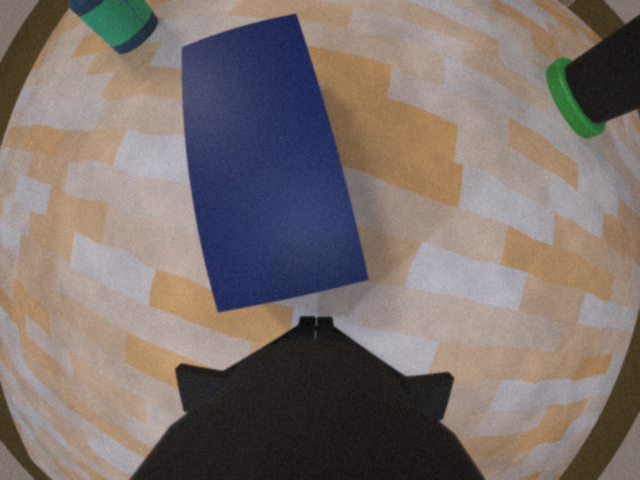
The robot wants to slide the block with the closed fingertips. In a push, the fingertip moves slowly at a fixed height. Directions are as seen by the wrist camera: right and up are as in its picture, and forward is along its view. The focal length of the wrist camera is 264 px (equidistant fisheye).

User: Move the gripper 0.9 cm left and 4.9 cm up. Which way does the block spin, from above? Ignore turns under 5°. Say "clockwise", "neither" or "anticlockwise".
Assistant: neither
